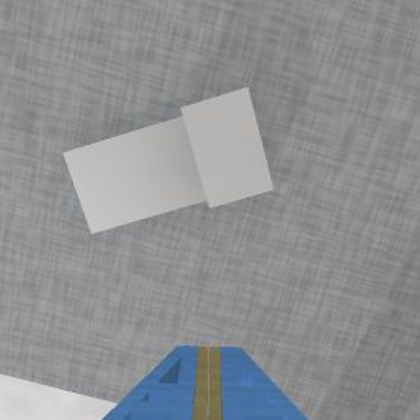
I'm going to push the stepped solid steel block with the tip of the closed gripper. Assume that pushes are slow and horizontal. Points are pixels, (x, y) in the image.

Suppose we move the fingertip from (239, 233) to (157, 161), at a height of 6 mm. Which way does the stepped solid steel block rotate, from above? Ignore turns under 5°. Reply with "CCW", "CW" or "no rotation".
CW
